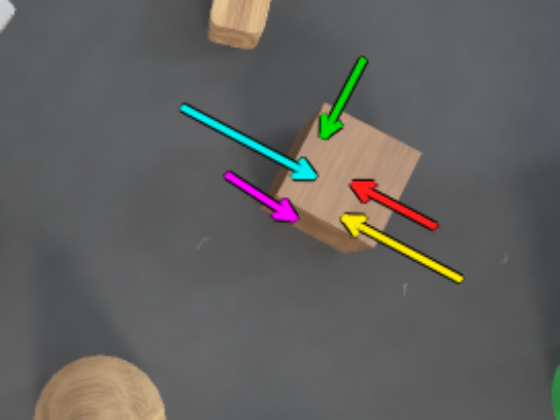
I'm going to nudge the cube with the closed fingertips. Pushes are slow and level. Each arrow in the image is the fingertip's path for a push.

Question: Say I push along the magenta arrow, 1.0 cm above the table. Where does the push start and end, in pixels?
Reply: From (227, 175) to (293, 217)

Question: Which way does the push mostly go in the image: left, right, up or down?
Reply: right

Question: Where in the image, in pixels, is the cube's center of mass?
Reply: (335, 182)

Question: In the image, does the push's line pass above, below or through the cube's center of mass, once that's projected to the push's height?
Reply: Below it

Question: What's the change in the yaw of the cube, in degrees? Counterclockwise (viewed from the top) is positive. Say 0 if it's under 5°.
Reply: 17
